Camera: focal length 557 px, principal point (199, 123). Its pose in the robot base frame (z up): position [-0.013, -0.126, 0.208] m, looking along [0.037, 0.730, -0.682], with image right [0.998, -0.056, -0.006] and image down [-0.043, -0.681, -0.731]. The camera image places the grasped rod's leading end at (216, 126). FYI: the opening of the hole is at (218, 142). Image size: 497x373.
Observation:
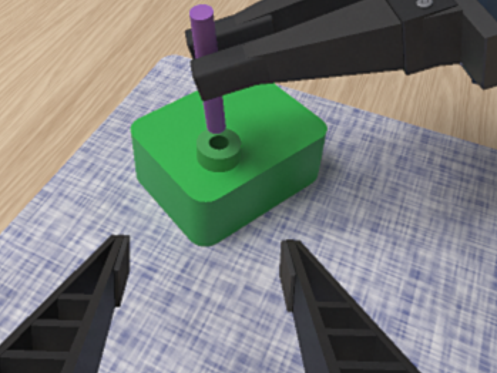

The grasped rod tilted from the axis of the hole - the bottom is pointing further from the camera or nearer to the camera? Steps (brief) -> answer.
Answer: If it were straight, the grasped rod would be seen about 47° from end-on
It's seen about 40° from end-on
Its rear end leans 47 - 40 = 7° nearer to the camera, so its bottom points further from the camera
Answer: further

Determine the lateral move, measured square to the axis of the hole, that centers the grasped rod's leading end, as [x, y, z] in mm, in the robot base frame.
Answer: [1.0, -1.1, 0.0]

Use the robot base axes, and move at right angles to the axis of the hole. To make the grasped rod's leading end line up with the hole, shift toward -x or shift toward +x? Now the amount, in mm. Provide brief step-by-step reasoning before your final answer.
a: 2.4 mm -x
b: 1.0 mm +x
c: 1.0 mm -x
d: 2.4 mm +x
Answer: Move to the right ≈ 1.1 mm, along [1.00, -0.10, 0.00]
Move further from the camera ≈ -1.0 mm, along [0.10, 1.00, 0.00]
x: 1.1 × 1.0 + -1.0 × 0.1 = 1.0 mm
Answer: b

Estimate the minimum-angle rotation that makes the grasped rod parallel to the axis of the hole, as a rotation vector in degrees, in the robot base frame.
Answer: [-7, 6, 0]

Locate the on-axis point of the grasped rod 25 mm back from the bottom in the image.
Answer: (210, 85)

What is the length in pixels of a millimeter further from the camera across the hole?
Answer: 1.7

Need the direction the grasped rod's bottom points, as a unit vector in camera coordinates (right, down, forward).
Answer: [0.11, 0.64, 0.76]

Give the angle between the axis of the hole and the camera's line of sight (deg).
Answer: 45

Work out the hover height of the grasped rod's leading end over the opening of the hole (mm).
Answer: 8.5

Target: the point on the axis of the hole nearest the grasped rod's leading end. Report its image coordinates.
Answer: (219, 128)

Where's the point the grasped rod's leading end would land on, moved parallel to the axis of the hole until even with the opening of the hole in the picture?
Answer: (216, 140)

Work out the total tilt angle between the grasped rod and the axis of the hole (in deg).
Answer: 9
